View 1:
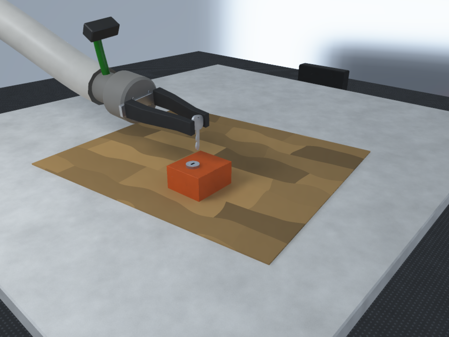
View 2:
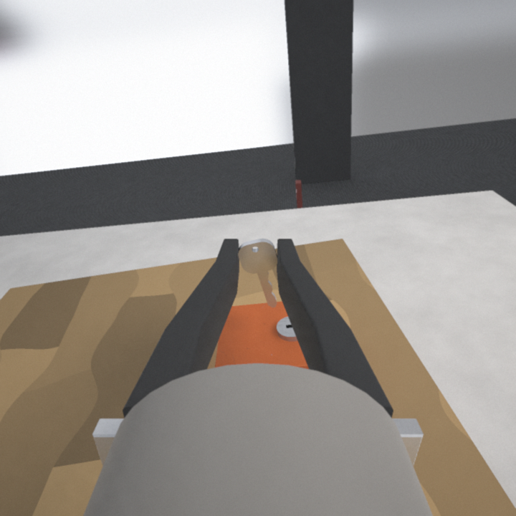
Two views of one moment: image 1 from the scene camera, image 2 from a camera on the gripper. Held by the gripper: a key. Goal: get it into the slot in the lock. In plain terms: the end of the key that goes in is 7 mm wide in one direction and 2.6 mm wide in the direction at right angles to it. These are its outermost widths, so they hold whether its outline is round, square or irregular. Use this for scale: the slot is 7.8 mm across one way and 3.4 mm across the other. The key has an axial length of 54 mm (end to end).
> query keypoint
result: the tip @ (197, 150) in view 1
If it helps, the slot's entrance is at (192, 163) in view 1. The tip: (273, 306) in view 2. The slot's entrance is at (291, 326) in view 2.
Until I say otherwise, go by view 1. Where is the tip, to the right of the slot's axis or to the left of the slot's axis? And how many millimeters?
right, 7.3 mm
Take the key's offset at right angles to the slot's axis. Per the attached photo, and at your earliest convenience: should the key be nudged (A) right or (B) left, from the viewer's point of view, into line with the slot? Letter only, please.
B
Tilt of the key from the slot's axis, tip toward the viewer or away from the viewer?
toward
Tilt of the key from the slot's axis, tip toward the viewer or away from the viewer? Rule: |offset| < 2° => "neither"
toward
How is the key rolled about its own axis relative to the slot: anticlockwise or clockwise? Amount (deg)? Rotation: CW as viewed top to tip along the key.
Hard to tell from this view: probably between 12° clockwise and 16° anticlockwise. A closer look or another angle would help.
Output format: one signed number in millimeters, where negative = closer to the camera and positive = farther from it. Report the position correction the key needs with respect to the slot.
-7.6
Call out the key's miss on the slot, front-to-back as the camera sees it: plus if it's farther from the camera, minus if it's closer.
+7.6 mm
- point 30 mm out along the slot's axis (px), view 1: (192, 145)
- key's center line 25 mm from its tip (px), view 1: (197, 133)
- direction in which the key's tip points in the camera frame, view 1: [-0.03, 0.96, 0.29]
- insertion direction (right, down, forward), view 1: [-0.01, 0.90, 0.44]
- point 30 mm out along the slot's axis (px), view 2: (288, 291)
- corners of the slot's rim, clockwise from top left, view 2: (285, 325), (296, 324), (297, 327), (286, 328)
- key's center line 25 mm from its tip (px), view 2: (265, 278)
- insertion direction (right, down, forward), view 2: [0.12, 0.85, 0.52]
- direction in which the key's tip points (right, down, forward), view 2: [0.25, 0.78, 0.58]
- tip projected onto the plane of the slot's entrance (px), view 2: (276, 327)
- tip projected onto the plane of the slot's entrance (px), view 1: (197, 161)
